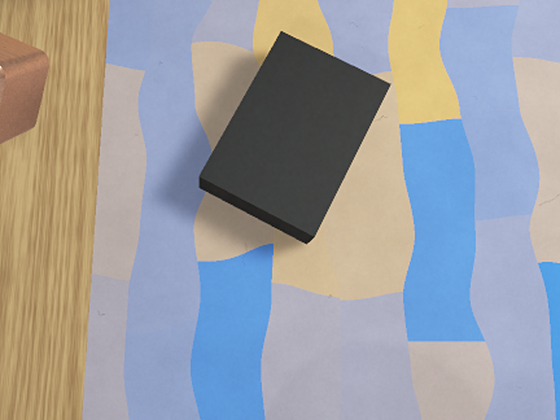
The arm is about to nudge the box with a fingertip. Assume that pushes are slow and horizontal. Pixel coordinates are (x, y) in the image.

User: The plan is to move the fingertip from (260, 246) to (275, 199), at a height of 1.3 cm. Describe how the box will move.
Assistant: It slides along with almost no turn.
